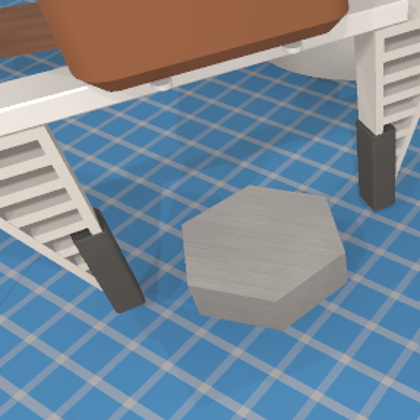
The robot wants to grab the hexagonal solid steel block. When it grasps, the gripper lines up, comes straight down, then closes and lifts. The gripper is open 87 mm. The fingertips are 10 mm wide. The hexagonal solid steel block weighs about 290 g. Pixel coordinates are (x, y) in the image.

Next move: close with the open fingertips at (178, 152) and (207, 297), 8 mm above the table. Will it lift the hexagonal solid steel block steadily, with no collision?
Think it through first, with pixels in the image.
Way in: a finger hits the hexagonal solid steel block at (221, 281).
Answer: No.
